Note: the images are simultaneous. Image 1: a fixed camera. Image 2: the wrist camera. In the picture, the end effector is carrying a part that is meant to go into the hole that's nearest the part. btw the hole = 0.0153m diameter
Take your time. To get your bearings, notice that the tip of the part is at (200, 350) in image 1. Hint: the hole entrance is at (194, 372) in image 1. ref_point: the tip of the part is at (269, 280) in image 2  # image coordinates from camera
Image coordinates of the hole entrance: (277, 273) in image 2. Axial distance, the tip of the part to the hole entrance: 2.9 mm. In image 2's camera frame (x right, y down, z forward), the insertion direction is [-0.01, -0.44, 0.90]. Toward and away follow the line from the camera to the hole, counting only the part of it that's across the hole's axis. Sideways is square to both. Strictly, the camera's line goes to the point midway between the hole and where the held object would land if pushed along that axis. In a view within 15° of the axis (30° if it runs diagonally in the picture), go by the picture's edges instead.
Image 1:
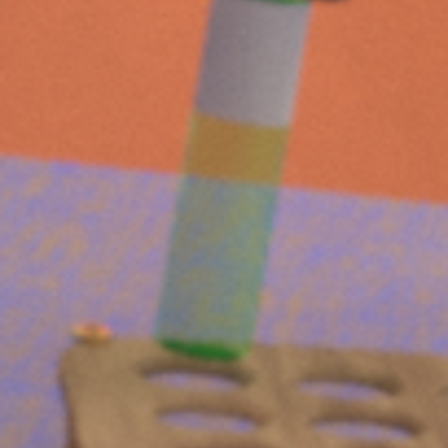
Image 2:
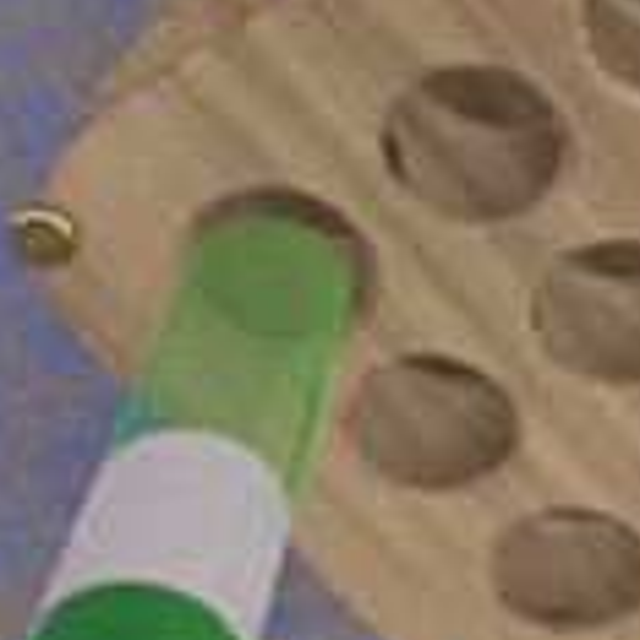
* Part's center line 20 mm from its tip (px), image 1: (224, 210)
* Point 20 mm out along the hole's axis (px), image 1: (207, 232)
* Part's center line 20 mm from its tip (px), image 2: (225, 409)
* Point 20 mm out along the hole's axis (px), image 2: (225, 416)
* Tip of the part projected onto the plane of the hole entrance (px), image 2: (276, 262)
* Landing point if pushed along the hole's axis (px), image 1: (198, 371)
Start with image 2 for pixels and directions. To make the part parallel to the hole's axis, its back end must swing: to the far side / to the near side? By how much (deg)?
5° to the far side
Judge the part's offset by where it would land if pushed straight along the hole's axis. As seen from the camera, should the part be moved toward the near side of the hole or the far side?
far
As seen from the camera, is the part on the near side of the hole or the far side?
near
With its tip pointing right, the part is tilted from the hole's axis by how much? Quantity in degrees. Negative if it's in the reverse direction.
-1
